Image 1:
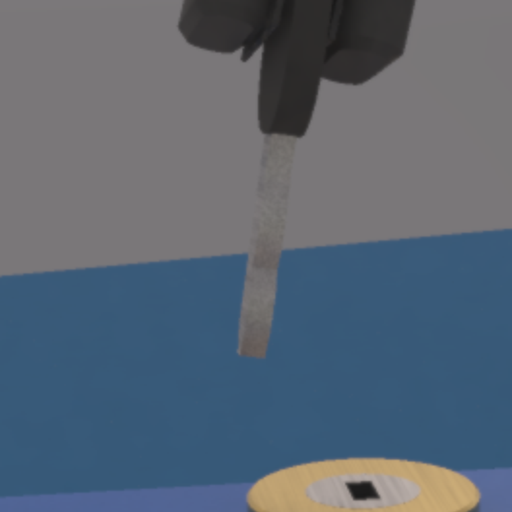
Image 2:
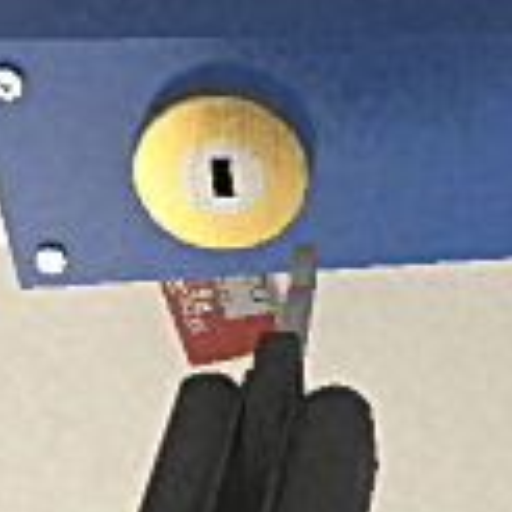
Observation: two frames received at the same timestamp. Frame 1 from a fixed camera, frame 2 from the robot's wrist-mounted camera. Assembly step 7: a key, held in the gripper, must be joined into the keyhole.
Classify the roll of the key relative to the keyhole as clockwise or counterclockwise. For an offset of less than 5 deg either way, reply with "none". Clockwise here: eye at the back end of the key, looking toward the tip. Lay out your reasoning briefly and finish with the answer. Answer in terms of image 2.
Across its tip, its midline runs from [298, 248] to [317, 249]
Matched to the keyhole, that would run from [298, 248] to [317, 249]
So it's rolled about 0°
Answer: none
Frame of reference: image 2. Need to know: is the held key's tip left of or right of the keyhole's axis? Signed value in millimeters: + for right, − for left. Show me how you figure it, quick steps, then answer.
Tip at [307, 248], keyhole at [222, 177]
Gap along the axis ≈ 14.7 mm
Pushed straight in, it lands at [301, 196]
Its miss has a component of 77.7 px right
Scale that way ≈ 6.91 px/mm
Offset = 77.7 / 6.91 = 11.2 mm
Answer: 11.2
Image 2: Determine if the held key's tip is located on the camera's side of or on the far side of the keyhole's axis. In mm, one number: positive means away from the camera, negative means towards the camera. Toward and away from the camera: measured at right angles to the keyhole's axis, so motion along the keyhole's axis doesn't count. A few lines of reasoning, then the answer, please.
Image 2: tip at [307, 248], keyhole at [222, 177]
Image 1: tip at [251, 355], keyhole at [362, 491]
Let g be the gap along the axis, d the offset away from image 2's camera, and s the offset to the right in image 2
s ≈ 11.2 mm
In image 2 it looks 9.3 mm out along the axis: 0.48 g + 0.88 d - 0.06 s = 9.3
In image 1 it looks 14.5 mm out along the axis: 0.95 g + 0.3 d - 0.04 s = 14.5
Solving: g = 14.7 mm, d = 3.3 mm
Answer: 3.3
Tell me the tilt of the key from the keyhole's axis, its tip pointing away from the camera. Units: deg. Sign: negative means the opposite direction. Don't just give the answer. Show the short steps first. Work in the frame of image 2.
Tip at [307, 248]
30 mm back along its center line: [282, 403]
If it were straight, that would be at [324, 383]
The difference has a component of 20.3 px away from the camera
At about 6.43 px/mm, that's 20.3 / 6.43 = 3.2 mm
Its back end leans asin(3.2 / 30) = 6° that way, so its tip points towards the camera
Answer: -6
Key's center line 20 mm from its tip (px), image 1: [276, 168]
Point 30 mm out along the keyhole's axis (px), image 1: [358, 213]
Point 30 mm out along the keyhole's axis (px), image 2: [224, 294]
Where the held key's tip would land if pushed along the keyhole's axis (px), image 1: [255, 486]
